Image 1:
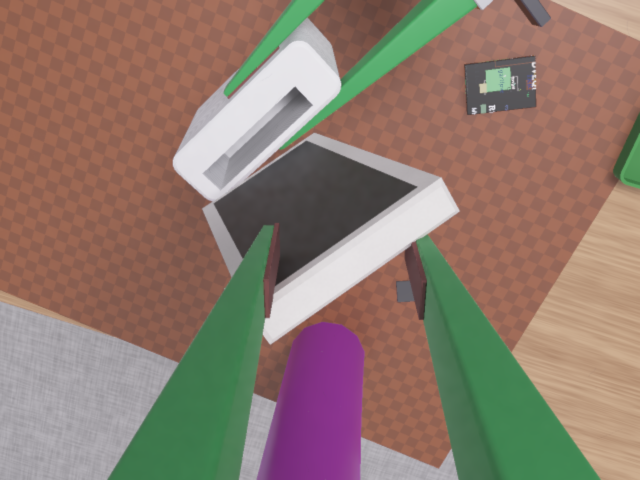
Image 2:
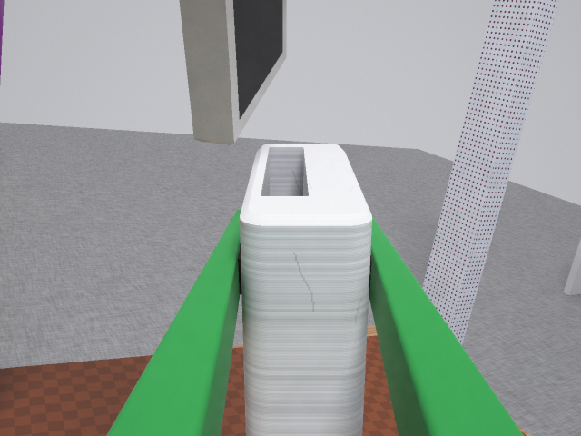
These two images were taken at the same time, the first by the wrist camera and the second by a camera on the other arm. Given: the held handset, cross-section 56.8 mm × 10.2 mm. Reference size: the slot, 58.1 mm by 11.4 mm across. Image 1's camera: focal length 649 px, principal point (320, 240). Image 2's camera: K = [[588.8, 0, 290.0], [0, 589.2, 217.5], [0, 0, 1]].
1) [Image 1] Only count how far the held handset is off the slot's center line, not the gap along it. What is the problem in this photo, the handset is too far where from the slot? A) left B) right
B

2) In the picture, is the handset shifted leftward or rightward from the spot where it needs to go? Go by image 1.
It's shifted rightward.

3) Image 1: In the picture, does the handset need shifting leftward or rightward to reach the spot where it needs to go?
It needs shifting leftward.

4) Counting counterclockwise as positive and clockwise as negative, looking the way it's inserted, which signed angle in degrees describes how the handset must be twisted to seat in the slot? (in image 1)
12°

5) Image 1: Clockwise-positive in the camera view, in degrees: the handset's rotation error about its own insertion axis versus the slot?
12°

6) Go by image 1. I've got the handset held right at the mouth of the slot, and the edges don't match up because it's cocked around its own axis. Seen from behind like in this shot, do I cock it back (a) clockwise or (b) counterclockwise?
b

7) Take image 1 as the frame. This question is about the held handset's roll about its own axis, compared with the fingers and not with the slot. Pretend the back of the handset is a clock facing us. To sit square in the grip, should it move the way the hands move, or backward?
It should move the way the hands move, 32°.

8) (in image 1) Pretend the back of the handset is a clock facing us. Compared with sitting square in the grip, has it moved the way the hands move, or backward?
It has moved backward, 32°.

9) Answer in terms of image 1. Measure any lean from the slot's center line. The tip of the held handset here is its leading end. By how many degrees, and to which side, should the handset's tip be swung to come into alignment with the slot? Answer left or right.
11 degrees, right

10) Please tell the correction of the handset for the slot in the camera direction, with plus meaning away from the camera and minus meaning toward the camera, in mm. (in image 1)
-10 mm

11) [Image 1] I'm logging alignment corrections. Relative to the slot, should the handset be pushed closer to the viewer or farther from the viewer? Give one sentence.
It should be pushed closer to the viewer.

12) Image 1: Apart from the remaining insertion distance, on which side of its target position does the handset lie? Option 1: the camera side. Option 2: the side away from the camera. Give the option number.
2

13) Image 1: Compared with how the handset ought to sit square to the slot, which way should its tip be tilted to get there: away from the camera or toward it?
Toward it

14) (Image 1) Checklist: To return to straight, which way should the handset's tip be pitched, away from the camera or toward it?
The tip should be pitched 15° toward the camera.
